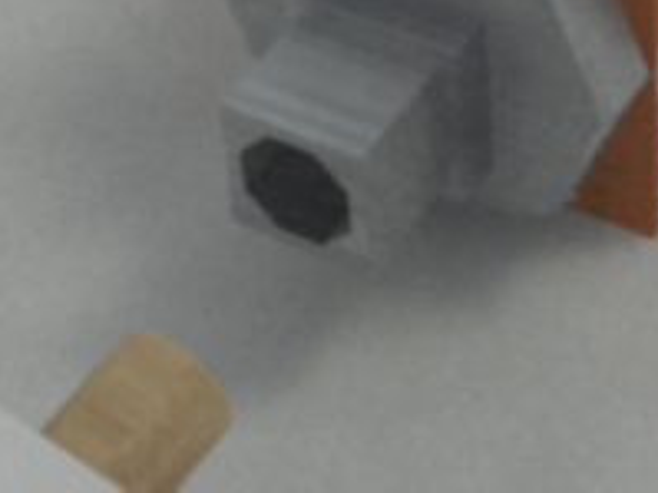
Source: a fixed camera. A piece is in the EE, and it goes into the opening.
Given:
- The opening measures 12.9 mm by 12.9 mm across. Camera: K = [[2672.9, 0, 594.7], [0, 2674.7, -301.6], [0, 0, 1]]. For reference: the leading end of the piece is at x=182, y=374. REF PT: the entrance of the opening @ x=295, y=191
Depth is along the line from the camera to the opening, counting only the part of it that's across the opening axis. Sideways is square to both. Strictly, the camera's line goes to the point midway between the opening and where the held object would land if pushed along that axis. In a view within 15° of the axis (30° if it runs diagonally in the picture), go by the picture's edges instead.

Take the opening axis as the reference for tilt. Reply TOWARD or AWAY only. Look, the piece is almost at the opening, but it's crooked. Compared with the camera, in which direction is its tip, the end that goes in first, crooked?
TOWARD
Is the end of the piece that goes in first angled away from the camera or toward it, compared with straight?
toward
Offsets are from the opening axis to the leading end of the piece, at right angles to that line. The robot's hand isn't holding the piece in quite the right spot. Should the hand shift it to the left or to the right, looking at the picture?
It should shift it to the left.
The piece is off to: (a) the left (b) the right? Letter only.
b
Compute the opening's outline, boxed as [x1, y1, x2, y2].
[240, 138, 351, 243]
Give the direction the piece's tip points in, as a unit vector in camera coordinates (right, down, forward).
[0.57, -0.61, 0.55]
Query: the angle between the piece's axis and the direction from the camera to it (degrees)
73°
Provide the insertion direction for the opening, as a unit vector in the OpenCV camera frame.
[0.47, -0.51, 0.72]
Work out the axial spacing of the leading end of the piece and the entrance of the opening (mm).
24 mm
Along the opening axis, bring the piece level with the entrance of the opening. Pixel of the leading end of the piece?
x=325, y=204
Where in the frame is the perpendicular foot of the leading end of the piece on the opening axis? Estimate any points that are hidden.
x=151, y=359
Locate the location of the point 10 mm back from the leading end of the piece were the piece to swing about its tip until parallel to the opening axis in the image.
x=118, y=451
